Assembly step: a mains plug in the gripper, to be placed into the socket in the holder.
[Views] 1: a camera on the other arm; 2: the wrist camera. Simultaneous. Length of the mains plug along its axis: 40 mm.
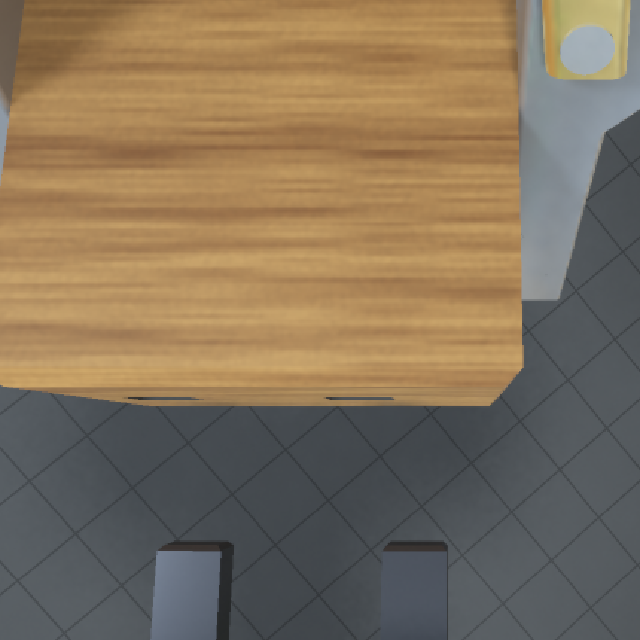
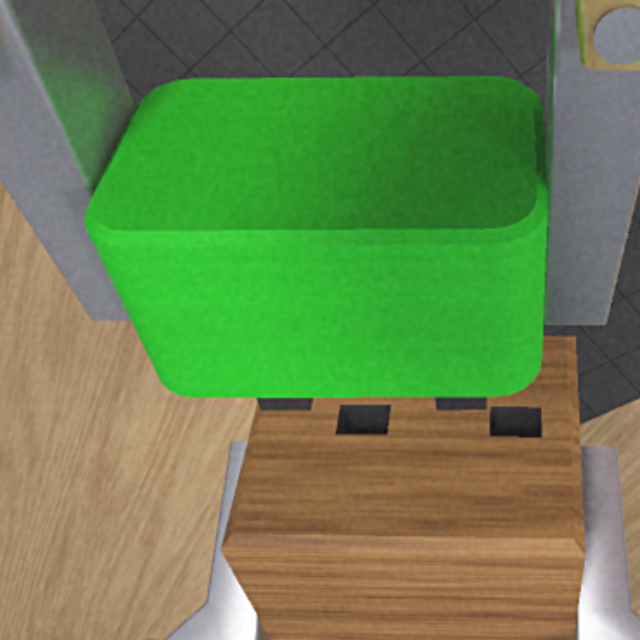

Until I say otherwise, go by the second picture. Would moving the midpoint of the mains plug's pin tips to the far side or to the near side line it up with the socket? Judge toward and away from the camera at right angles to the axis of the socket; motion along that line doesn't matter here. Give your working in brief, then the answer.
The second picture: leading end at x=375, y=400, socket at x=439, y=420
The first picture: leading end at x=305, y=542, socket at x=263, y=399
Let g be the gap along the axis, d the offset away from the second picture's camera, and s the offset to the right in the second picture
s ≈ -8.0 mm
In the second picture it looks 3.5 mm out along the axis: 0.56 g + 0.83 d + 0.05 s = 3.5
In the first picture it looks 14.2 mm out along the axis: 1.0 g + 0.05 d + 0.03 s = 14.2
Solving: g = 14.7 mm, d = -5.2 mm
So: far side
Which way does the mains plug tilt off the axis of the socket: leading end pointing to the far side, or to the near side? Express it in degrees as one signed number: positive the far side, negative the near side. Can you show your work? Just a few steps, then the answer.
If it were straight, the mains plug would be seen about 36° from end-on
It's seen about 37° from end-on
Its back end leans 37 - 36 = 1° to the far side, so its leading end points to the near side
So: -1
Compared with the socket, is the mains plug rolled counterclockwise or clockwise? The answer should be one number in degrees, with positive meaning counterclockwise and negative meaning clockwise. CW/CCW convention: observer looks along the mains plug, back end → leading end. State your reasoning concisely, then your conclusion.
Across its leading end, its midline runs from x=264, y=400 to x=487, y=399
Matched to the socket, that would run from x=265, y=398 to x=487, y=401
So it's rolled about 1° counterclockwise
So: 1
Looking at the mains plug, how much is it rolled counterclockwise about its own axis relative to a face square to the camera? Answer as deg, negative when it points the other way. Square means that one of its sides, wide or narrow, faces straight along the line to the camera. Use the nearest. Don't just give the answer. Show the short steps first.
Across its leading end, its midline runs from x=264, y=400 to x=487, y=399
Square to the camera, that would run from x=263, y=423 to x=484, y=377
So it's rolled about 14° clockwise
So: -14
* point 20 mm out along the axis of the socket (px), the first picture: x=253, y=586
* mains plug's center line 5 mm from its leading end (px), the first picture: x=304, y=595
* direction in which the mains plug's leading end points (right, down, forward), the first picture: [0.00, -0.98, 0.19]
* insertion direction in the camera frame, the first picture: [0.00, -0.98, 0.20]
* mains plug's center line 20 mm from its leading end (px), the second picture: x=354, y=292
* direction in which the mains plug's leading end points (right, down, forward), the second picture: [0.01, 0.68, 0.74]
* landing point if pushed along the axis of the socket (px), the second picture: x=387, y=461
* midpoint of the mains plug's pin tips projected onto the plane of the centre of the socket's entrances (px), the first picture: x=311, y=395
